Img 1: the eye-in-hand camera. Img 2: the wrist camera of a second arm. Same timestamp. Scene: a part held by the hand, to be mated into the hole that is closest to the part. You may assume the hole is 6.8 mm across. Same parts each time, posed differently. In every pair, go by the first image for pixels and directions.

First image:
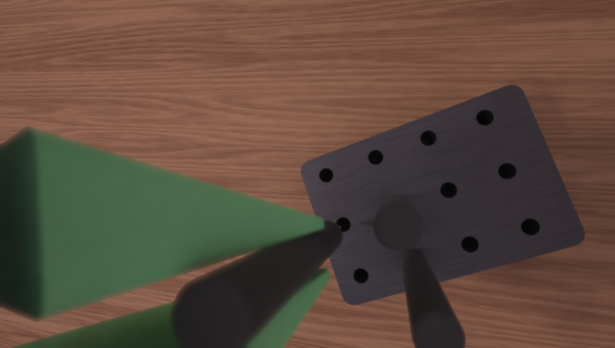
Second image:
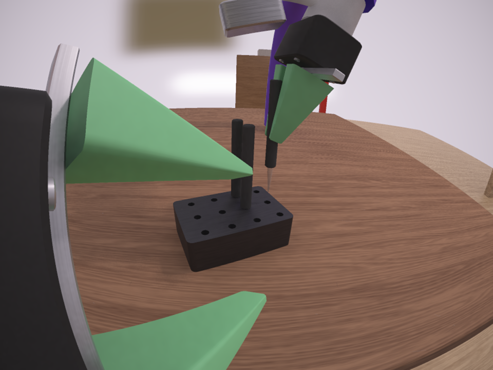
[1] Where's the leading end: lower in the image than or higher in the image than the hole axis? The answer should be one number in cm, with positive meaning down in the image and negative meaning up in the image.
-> 0.00
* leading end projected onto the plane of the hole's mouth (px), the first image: (343, 224)

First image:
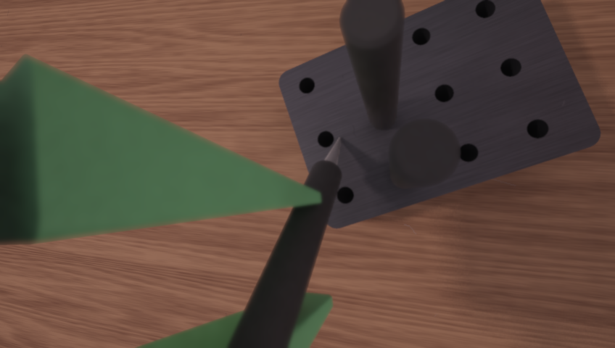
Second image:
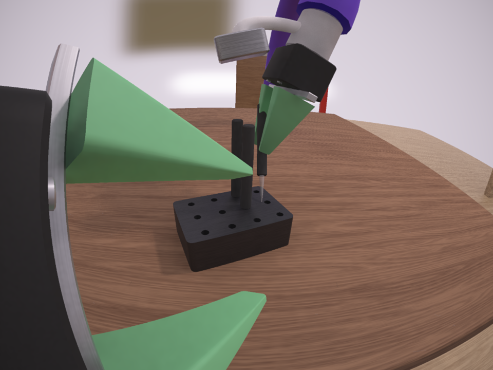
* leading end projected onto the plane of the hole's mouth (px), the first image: (340, 138)

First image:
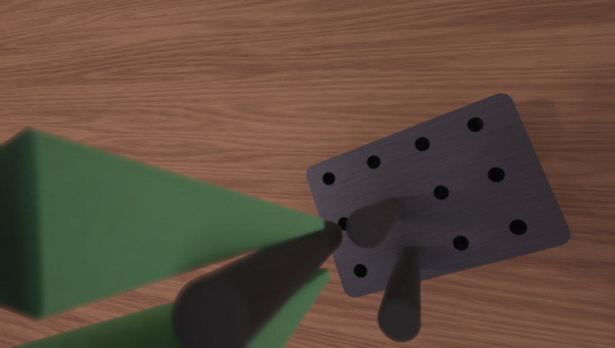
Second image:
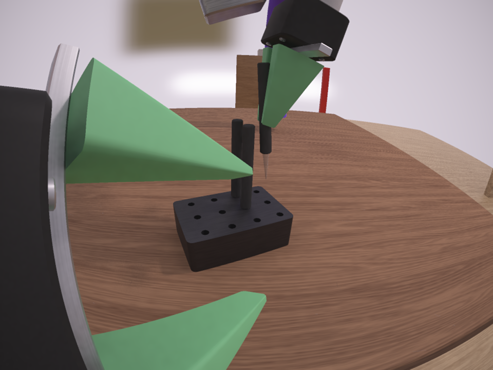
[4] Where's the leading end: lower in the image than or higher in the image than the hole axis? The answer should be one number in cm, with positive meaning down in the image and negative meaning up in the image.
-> -0.14
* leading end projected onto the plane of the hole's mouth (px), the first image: (351, 221)

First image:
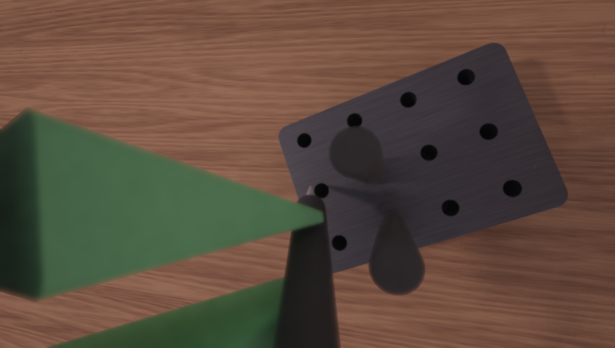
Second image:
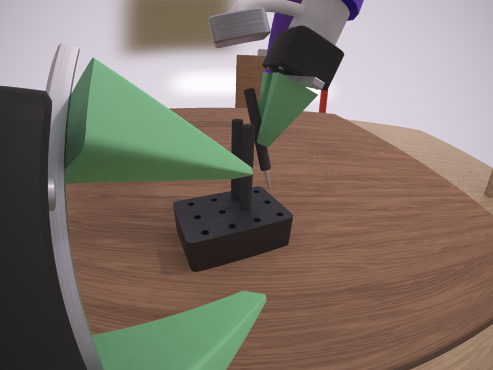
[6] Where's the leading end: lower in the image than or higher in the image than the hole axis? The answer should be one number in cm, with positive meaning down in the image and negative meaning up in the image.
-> -0.15
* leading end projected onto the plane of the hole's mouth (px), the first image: (314, 187)
